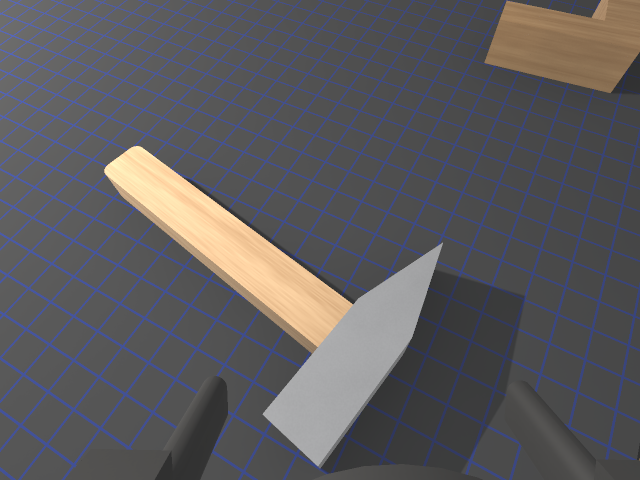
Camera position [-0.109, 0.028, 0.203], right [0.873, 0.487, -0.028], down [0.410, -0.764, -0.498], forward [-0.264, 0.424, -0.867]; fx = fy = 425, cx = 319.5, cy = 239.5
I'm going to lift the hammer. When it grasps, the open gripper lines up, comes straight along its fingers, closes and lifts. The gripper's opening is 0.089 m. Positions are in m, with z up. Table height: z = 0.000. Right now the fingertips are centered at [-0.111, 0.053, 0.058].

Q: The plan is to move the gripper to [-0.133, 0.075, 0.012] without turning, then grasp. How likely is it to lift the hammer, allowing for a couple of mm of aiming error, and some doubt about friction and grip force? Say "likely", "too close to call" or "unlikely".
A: too close to call

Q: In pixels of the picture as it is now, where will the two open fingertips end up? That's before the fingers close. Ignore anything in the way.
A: [237, 346] and [435, 349]

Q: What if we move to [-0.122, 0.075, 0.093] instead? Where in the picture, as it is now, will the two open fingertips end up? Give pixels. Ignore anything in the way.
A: [212, 287] and [534, 289]
